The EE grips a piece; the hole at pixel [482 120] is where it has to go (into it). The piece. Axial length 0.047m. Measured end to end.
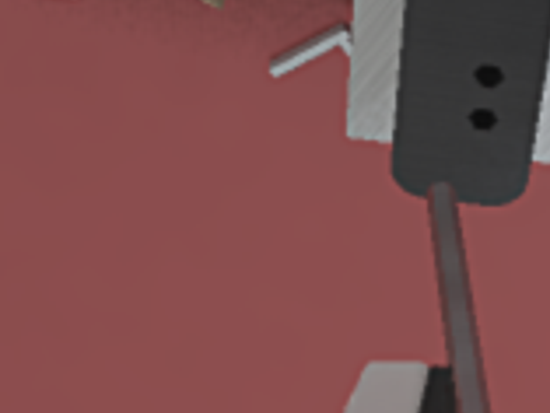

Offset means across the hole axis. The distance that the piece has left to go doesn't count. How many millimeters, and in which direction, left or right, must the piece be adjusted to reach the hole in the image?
3.8 mm, right

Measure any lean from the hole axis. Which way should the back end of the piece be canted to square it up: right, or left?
It should be canted left.

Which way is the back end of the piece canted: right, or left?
It's canted right.

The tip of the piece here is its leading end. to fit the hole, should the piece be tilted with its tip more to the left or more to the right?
right
